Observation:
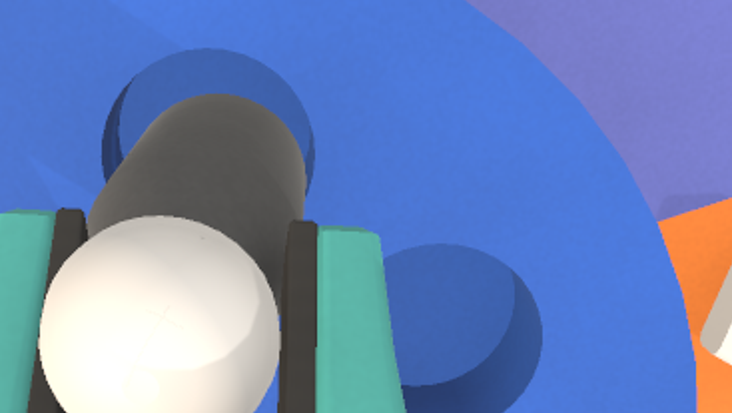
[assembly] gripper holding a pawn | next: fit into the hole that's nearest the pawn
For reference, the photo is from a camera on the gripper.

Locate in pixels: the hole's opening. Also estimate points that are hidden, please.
[207, 156]
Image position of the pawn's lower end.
[218, 179]
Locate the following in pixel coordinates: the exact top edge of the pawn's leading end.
[219, 97]
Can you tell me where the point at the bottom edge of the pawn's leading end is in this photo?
[217, 257]
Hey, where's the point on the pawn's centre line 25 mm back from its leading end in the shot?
[192, 249]
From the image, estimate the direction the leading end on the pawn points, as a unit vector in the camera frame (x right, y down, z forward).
[0.14, -0.34, 0.93]
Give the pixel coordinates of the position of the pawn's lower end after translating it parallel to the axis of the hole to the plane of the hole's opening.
[218, 176]
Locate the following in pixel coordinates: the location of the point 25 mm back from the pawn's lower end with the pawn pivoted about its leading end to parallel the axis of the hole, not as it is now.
[205, 241]
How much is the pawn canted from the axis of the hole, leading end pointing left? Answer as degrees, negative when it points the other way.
-3
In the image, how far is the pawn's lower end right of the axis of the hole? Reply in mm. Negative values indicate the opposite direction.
1.4
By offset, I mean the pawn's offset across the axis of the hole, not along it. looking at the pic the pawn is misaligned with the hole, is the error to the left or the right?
to the right
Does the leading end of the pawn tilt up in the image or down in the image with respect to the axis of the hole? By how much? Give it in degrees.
2° up
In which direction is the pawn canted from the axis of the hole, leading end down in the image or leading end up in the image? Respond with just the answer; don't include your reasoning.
Up
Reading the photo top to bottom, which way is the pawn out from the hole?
Toward the bottom
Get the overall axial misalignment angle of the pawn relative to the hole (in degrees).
3
